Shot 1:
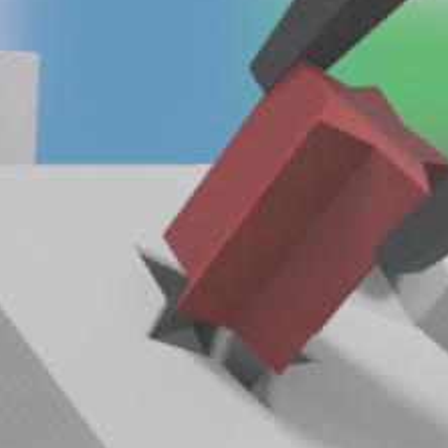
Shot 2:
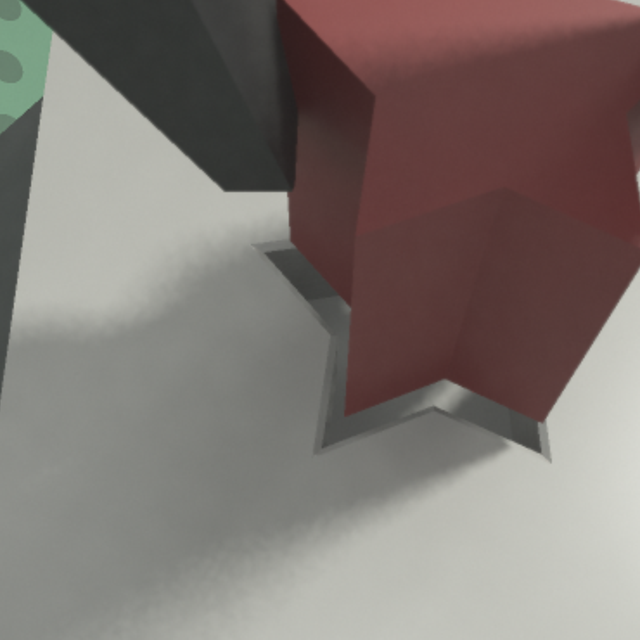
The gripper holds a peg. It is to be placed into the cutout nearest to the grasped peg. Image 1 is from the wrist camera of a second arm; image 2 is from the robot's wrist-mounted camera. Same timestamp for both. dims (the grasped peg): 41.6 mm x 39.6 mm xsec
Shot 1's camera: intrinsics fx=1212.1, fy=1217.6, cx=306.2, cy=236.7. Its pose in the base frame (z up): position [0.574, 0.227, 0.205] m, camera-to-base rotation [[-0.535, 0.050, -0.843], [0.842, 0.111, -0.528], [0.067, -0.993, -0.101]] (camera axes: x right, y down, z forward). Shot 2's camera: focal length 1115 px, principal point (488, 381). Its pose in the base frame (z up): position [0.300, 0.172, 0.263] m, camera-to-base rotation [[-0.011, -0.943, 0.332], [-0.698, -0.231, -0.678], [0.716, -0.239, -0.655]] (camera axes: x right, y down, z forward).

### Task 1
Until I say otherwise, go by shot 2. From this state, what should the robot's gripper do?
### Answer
It's lined up and straight, so guide it straight in.
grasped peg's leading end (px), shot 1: (237, 301)
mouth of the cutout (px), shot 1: (224, 322)
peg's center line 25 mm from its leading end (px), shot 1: (302, 217)
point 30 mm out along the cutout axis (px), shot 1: (302, 222)
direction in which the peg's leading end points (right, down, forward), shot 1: [-0.57, 0.72, 0.40]
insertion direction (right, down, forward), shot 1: [-0.57, 0.72, 0.40]
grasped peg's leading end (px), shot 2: (445, 294)
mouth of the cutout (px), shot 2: (434, 308)
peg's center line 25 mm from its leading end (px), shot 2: (467, 205)
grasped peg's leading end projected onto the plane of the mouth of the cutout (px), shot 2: (440, 311)
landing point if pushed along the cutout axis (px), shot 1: (223, 319)
